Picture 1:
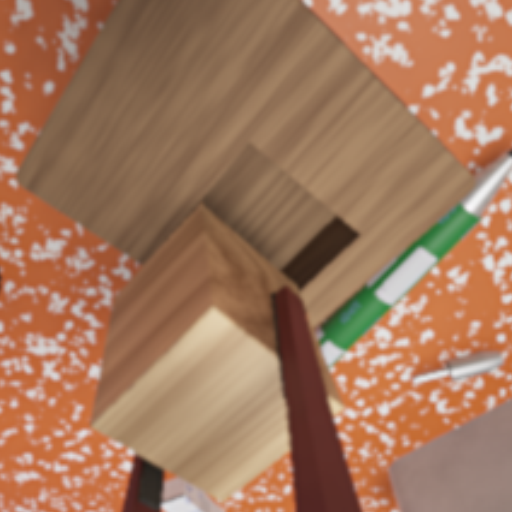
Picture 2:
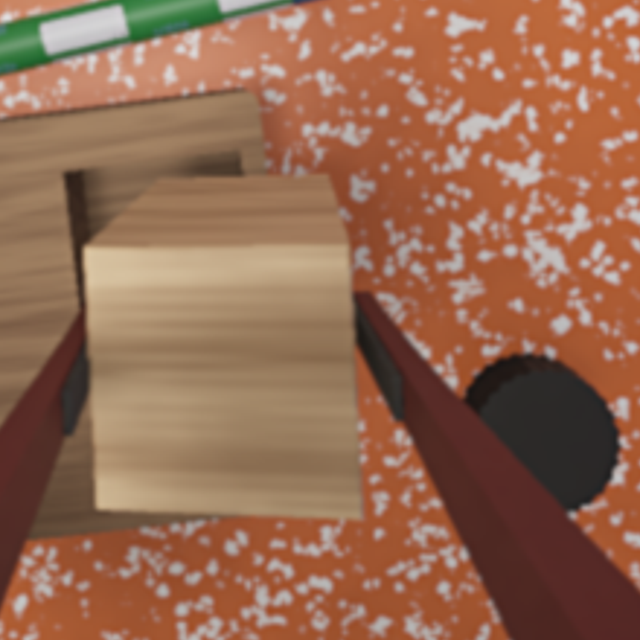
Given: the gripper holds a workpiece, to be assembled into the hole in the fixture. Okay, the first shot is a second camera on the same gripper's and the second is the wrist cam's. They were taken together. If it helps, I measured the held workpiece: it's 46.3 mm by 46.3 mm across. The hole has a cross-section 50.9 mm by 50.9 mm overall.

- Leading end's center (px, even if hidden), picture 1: (205, 291)
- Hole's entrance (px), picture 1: (257, 244)
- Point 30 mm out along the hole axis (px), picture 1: (261, 291)
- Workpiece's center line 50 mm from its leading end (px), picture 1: (214, 375)
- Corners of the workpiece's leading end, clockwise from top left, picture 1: (201, 204), (294, 285), (210, 363), (115, 296)
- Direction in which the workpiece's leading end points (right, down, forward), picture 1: [-0.07, -0.55, 0.83]
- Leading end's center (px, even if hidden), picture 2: (246, 261)
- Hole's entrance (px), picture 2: (162, 249)
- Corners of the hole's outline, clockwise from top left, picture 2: (62, 171), (239, 149), (262, 328), (84, 349)
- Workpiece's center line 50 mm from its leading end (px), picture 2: (229, 336)
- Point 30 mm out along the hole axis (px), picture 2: (152, 284)
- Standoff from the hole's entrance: 6 mm
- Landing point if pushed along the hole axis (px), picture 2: (245, 254)
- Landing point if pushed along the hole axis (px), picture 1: (206, 281)

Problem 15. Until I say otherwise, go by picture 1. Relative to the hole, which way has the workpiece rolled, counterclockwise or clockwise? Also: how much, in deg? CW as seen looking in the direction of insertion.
Clockwise, 4°

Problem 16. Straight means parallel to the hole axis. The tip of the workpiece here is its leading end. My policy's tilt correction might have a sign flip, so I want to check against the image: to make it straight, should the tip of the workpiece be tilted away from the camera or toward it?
The tip should be tilted toward the camera.

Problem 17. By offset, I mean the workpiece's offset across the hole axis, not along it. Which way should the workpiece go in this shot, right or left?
It should go right.

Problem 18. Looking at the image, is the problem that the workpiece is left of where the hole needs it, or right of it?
It's left of it.

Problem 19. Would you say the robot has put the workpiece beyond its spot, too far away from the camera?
Yes

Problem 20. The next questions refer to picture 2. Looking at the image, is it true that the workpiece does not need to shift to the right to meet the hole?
Yes
